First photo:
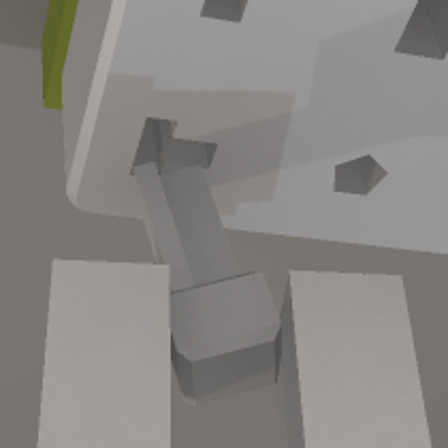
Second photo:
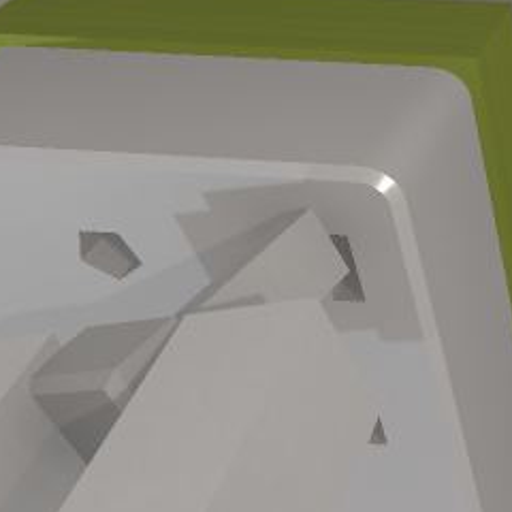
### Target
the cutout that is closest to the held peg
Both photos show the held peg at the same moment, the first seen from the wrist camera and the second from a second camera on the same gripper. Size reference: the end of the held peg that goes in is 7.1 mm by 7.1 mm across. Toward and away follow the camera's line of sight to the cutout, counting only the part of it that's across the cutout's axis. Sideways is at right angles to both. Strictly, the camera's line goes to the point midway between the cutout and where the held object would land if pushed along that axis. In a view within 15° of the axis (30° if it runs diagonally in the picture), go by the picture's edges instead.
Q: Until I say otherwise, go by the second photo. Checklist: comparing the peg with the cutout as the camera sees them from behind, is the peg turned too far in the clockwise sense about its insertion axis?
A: No
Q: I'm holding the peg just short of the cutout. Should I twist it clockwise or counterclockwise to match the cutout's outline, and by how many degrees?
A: Clockwise, 19 degrees.
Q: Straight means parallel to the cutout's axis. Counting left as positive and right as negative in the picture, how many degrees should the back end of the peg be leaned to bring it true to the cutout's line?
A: -9°
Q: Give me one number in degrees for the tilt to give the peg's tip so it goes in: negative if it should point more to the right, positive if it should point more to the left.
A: +9°
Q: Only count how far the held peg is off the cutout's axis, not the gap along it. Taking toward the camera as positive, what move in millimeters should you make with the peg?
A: -2.7 mm
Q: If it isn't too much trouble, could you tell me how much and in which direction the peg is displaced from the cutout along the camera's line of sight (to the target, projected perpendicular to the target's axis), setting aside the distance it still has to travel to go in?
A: 2.7 mm toward the camera
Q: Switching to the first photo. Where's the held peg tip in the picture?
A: [169, 181]
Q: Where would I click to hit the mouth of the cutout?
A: [176, 151]
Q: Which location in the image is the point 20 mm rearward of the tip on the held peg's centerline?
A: [220, 333]
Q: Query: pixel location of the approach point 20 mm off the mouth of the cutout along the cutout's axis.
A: [194, 299]
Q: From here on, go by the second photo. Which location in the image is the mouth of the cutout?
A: [315, 267]
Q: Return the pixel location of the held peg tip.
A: [301, 243]
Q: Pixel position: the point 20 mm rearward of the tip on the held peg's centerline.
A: [144, 389]
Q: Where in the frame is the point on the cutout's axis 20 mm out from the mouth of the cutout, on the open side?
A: [206, 423]
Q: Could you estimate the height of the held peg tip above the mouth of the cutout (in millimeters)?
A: 0.8 mm
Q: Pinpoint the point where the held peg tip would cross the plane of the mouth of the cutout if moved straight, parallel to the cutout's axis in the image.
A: [305, 238]
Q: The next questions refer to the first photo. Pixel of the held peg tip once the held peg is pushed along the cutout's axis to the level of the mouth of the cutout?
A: [168, 175]
